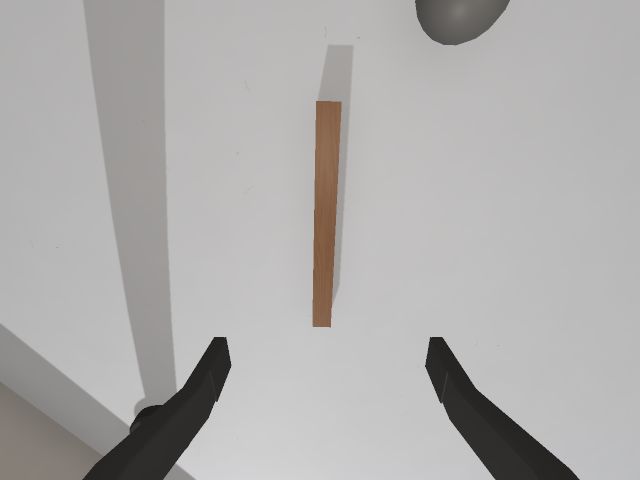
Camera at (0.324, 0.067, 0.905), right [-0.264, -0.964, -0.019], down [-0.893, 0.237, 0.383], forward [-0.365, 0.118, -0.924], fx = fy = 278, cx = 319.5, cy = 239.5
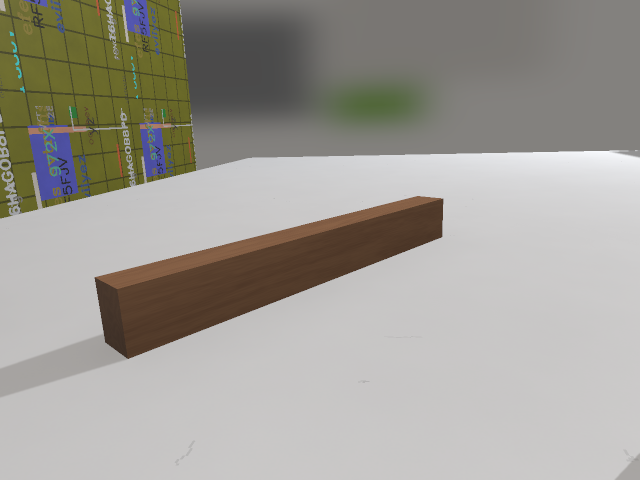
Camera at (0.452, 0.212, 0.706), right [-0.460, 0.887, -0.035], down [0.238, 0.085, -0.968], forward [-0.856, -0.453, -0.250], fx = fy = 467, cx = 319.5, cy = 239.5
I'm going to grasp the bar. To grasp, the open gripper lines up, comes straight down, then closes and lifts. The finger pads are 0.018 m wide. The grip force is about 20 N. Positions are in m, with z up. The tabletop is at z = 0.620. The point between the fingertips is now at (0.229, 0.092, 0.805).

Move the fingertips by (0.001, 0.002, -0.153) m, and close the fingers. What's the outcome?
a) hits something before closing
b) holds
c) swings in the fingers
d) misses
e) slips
d

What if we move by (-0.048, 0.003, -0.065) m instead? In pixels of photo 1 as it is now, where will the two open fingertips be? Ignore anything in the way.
(277, 335) and (402, 335)

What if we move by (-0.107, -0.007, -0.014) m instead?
(308, 456) and (451, 457)

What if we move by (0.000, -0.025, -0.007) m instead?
(280, 331) and (475, 331)
